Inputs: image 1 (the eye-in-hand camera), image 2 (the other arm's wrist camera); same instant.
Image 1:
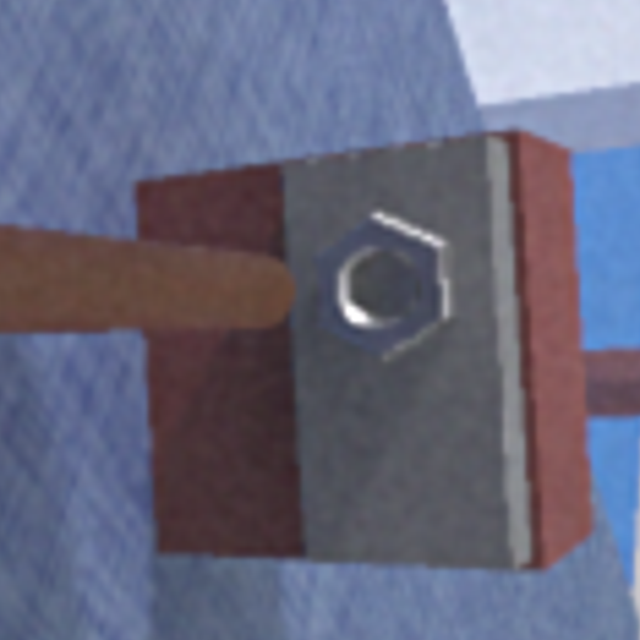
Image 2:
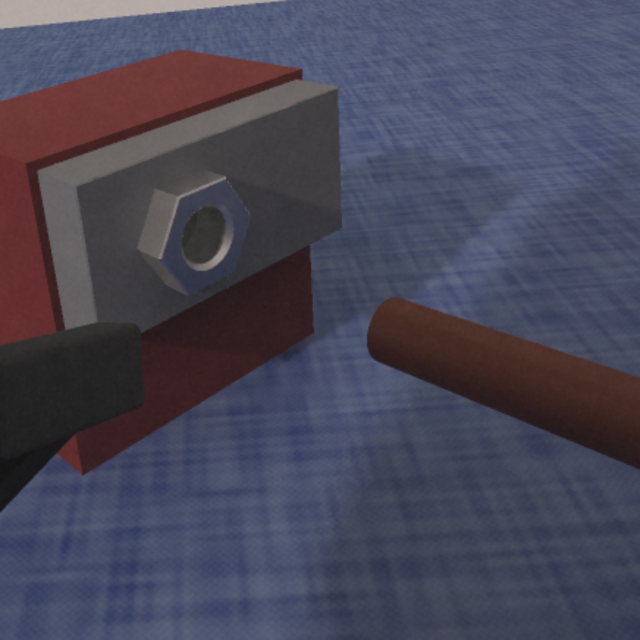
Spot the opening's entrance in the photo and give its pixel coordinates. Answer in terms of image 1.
x=378, y=286
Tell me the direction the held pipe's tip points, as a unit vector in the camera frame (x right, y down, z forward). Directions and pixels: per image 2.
[-0.63, -0.18, 0.76]
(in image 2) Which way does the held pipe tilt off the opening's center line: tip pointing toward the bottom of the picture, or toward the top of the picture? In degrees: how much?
2° down
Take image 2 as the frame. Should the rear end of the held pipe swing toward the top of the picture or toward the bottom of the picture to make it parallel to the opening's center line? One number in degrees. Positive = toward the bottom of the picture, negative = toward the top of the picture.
2
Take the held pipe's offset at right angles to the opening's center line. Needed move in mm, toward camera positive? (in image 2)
3 mm
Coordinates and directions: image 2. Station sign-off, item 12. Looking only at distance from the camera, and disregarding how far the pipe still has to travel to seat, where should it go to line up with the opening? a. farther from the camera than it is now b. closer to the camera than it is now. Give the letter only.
b
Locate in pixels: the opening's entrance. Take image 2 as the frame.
x=208, y=237
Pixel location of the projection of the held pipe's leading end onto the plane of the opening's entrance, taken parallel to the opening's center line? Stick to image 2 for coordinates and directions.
x=211, y=255
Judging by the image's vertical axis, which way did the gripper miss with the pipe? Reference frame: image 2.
Down
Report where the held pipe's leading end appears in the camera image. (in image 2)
x=388, y=329
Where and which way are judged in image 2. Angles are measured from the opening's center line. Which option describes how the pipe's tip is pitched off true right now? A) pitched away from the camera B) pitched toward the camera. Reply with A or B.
A
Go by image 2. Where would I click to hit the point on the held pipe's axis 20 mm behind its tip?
x=498, y=370
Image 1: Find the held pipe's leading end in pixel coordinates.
x=257, y=291
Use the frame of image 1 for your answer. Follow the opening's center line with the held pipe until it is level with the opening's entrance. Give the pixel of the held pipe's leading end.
x=354, y=290
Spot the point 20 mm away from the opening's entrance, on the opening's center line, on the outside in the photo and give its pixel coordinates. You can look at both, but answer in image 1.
x=339, y=286
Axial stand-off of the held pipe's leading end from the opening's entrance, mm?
44 mm
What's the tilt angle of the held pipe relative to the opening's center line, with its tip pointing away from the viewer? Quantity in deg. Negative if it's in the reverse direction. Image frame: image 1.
3
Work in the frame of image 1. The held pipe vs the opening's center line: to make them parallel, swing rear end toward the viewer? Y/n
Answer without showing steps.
no
